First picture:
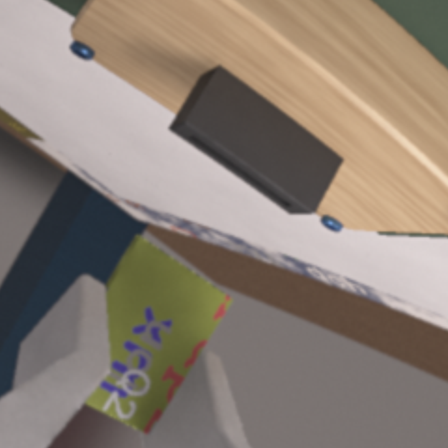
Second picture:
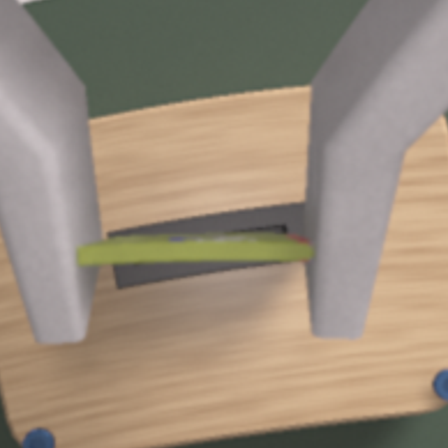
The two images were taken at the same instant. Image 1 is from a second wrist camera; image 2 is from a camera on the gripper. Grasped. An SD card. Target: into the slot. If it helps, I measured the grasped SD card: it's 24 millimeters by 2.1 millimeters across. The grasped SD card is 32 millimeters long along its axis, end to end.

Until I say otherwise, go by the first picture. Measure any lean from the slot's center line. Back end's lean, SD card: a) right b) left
b
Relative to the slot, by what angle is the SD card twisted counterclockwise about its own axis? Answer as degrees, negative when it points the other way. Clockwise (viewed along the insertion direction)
-9
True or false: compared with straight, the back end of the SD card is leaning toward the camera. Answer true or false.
false
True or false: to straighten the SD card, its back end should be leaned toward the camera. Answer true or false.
true
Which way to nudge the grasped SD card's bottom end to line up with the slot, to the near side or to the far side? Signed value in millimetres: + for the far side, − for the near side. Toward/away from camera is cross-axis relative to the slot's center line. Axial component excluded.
0.0
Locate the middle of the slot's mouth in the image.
x=241, y=171
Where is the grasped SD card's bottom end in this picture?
x=186, y=267
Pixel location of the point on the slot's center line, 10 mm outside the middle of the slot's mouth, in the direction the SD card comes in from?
x=217, y=214
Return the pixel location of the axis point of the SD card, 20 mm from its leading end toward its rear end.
x=132, y=356
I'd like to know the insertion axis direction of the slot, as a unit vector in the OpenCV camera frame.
[0.50, -0.87, -0.04]
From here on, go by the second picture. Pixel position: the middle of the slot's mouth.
x=209, y=243
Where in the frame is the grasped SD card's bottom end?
x=206, y=241
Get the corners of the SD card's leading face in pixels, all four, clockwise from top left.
x=117, y=236, x=296, y=234, x=295, y=248, x=117, y=251
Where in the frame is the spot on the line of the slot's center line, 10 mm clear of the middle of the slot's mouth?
x=208, y=242
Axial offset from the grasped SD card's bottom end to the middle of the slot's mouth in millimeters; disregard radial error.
22.1 mm
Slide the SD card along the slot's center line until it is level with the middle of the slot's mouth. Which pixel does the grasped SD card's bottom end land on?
x=210, y=243
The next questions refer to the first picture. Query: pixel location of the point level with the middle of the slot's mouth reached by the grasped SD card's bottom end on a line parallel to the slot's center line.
x=241, y=171
